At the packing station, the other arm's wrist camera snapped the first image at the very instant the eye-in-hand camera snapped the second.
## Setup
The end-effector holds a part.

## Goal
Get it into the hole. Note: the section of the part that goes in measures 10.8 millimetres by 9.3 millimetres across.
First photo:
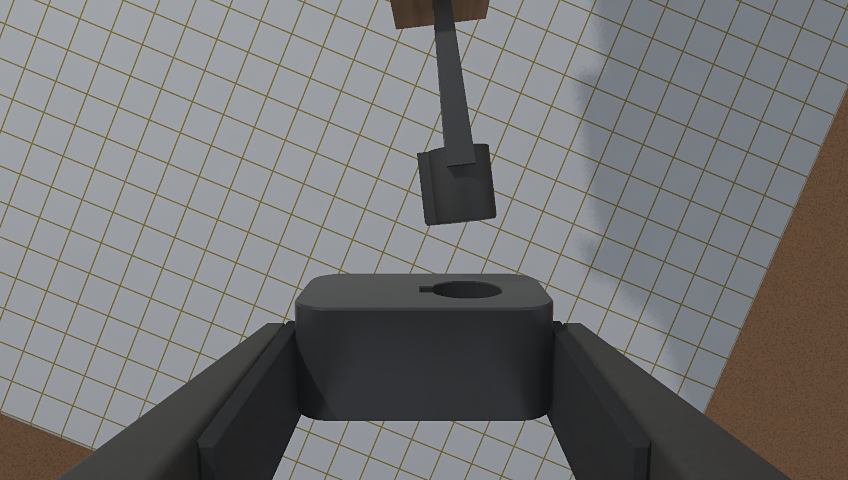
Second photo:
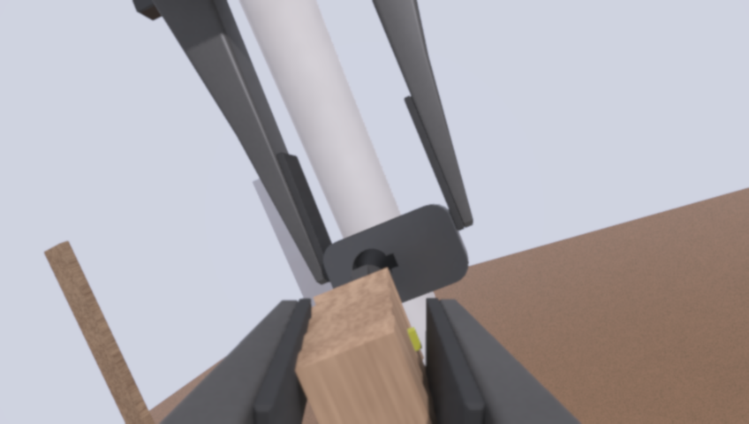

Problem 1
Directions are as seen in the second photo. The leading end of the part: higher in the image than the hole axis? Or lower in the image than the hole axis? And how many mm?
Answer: lower, 2.2 mm
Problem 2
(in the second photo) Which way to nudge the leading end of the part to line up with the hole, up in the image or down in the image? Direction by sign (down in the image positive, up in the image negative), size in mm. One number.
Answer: -2.2
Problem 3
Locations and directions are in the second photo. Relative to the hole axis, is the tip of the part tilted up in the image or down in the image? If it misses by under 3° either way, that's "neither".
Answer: up
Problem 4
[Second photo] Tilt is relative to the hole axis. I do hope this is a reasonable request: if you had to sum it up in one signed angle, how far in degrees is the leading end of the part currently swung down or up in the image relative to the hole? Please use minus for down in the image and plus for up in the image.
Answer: +6°
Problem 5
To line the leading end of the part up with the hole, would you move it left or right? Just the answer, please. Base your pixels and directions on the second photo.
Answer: left
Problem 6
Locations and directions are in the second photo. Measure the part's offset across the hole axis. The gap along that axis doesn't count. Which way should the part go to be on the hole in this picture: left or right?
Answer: left
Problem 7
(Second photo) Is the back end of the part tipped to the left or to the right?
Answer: right
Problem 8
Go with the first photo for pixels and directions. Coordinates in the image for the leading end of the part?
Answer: (466, 221)
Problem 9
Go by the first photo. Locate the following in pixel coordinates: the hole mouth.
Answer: (466, 289)
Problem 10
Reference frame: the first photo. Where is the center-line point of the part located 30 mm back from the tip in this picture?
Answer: (443, 23)
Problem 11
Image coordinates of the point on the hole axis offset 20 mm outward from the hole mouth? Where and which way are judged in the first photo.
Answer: (467, 153)
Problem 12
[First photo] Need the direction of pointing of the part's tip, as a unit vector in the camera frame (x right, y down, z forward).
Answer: [0.11, 0.99, 0.00]
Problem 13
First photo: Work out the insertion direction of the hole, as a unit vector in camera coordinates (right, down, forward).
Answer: [0.00, 0.99, 0.16]
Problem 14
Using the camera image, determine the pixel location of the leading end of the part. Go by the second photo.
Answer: (368, 283)
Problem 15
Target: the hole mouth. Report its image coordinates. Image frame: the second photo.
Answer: (371, 269)
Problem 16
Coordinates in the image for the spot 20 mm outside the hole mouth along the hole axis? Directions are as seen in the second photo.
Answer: (357, 279)
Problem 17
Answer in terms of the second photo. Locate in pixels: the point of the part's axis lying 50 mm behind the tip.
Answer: (369, 363)
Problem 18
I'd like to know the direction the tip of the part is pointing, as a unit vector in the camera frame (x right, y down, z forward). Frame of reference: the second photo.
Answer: [-0.01, -0.13, 0.99]
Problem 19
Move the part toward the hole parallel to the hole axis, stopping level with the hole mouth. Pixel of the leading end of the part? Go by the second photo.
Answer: (375, 277)
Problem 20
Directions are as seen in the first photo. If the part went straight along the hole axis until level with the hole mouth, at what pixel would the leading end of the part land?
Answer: (465, 285)
